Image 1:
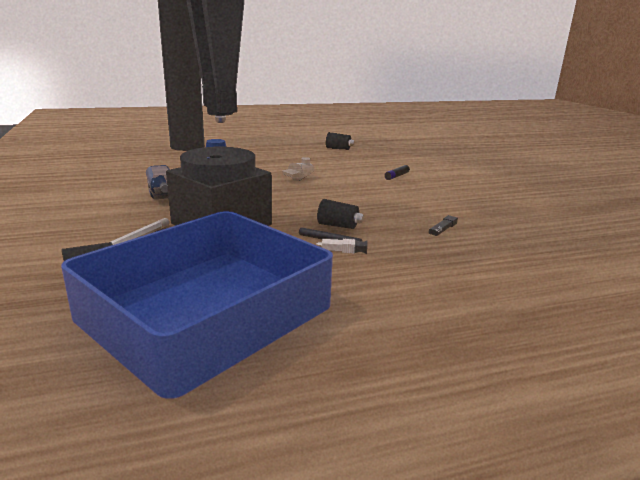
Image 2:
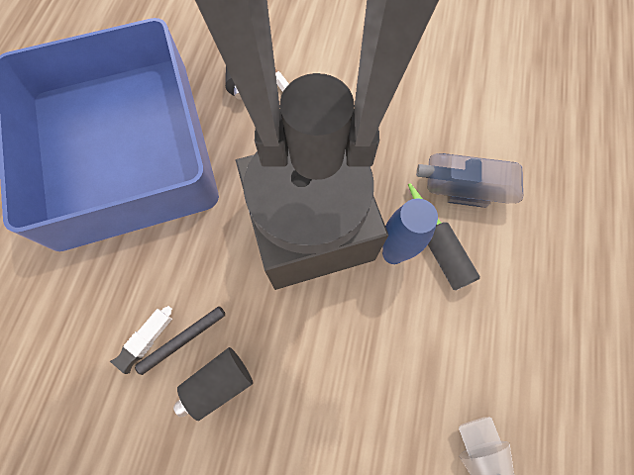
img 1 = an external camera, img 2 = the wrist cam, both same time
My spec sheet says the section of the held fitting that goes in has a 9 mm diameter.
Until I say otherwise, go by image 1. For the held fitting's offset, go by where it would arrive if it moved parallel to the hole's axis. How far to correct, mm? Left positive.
5.2 mm

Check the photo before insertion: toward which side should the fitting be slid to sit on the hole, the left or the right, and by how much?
The left, 5.2 mm

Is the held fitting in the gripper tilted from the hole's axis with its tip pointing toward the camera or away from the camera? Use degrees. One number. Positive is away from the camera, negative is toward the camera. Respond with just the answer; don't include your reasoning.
0

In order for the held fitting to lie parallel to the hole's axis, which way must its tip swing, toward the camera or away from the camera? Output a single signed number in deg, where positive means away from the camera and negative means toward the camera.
0

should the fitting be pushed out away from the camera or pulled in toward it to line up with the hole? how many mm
pulled in toward the camera, 9.9 mm

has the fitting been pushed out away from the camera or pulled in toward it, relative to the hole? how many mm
pushed out away from the camera, 9.9 mm

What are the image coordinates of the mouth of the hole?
(216,156)

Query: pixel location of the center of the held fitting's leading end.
(220,122)

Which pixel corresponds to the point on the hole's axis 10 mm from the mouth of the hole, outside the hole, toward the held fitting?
(215,144)

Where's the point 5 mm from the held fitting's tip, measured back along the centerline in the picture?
(220,116)

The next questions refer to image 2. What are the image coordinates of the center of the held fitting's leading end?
(316,164)

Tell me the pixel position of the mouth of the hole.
(301,177)

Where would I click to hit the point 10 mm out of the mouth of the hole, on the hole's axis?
(300,167)

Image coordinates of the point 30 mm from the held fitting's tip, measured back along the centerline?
(316,121)

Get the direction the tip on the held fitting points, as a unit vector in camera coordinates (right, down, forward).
[0.00, 0.32, 0.95]

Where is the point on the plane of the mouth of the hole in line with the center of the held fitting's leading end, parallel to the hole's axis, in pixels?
(316,192)

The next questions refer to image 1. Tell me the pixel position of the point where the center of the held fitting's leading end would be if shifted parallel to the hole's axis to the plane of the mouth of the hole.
(222,153)
